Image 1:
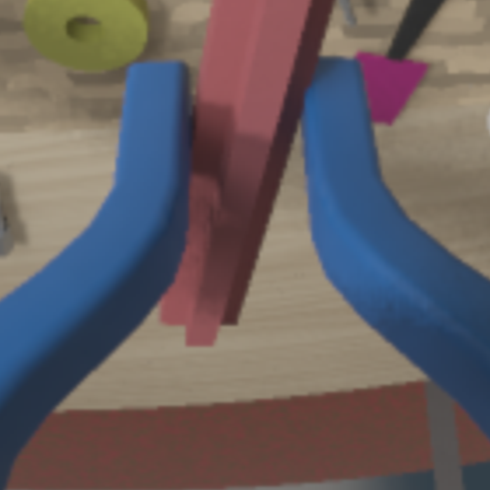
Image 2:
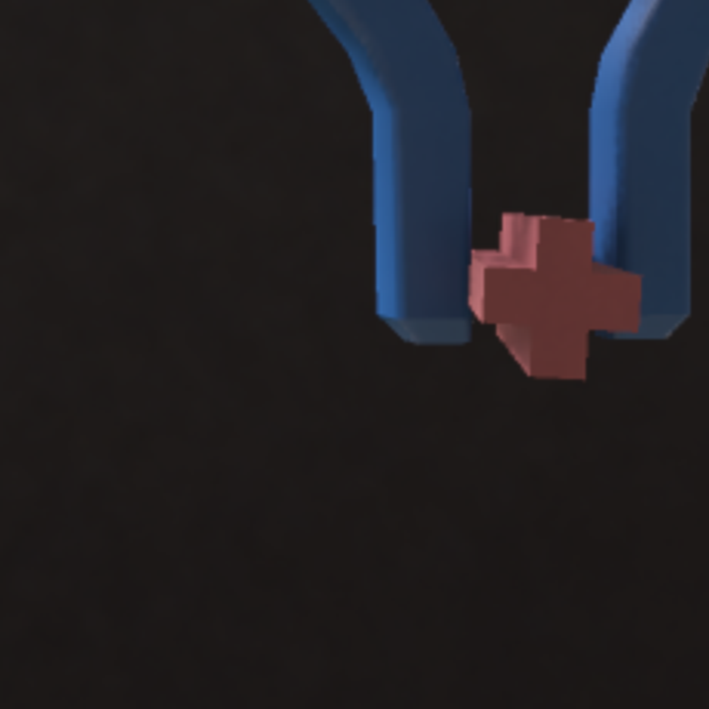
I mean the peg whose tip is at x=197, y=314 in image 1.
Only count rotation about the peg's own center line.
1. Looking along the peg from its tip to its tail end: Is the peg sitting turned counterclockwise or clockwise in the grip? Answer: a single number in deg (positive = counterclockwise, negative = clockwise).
-4
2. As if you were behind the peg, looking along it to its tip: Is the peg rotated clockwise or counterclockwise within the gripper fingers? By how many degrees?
4 deg counterclockwise
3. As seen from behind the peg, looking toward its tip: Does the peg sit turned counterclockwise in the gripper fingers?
Yes
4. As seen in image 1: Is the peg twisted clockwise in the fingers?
No
